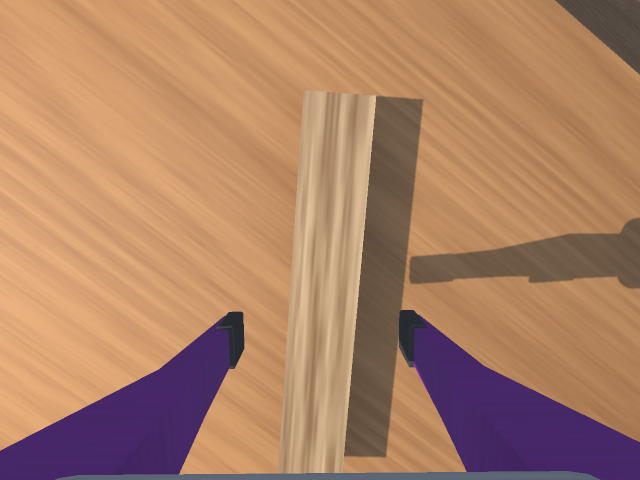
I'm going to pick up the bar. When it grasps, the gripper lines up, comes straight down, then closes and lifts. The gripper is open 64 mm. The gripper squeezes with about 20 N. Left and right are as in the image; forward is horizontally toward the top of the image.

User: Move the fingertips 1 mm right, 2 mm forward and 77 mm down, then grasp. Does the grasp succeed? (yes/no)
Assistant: yes
